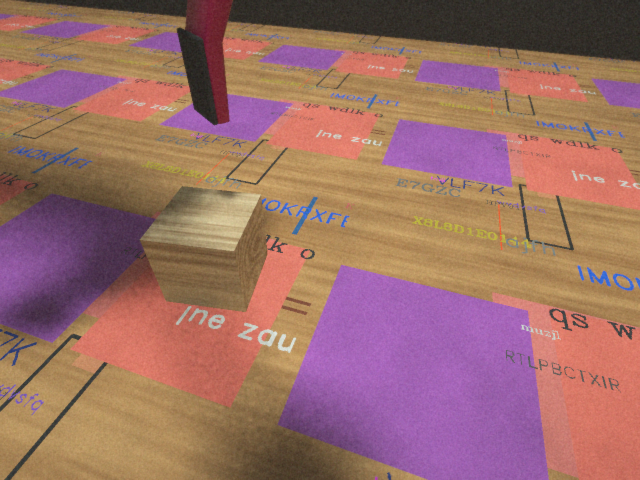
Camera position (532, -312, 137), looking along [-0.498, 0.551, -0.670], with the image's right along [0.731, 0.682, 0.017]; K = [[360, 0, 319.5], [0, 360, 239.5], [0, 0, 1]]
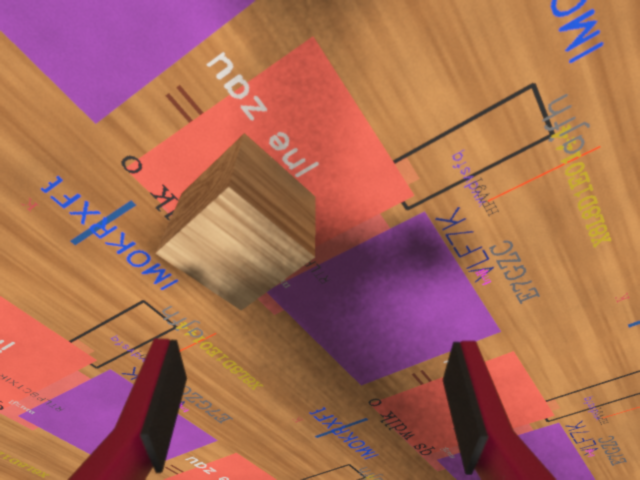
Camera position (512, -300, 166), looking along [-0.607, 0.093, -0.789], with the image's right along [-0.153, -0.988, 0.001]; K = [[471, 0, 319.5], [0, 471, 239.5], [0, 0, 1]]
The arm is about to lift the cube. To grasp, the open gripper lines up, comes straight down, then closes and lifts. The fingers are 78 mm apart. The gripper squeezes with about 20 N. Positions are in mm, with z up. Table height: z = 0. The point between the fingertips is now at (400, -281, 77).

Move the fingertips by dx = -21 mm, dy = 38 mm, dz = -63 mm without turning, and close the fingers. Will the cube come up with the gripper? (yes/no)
no

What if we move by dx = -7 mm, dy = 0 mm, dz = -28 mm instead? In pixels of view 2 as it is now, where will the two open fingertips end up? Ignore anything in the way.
(207, 306) and (429, 308)

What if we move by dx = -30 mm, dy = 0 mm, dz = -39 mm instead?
(230, 326) and (425, 328)

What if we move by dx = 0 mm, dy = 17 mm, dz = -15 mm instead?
(142, 326) and (384, 327)

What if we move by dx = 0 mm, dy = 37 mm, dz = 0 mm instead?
(64, 370) and (322, 372)

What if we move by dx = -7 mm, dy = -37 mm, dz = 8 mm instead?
(310, 383) and (585, 385)

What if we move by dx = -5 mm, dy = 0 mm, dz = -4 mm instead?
(191, 359) and (444, 361)

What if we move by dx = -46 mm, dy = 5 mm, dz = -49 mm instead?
(231, 334) and (409, 335)

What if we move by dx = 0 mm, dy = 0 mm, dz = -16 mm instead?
(193, 319) and (436, 321)
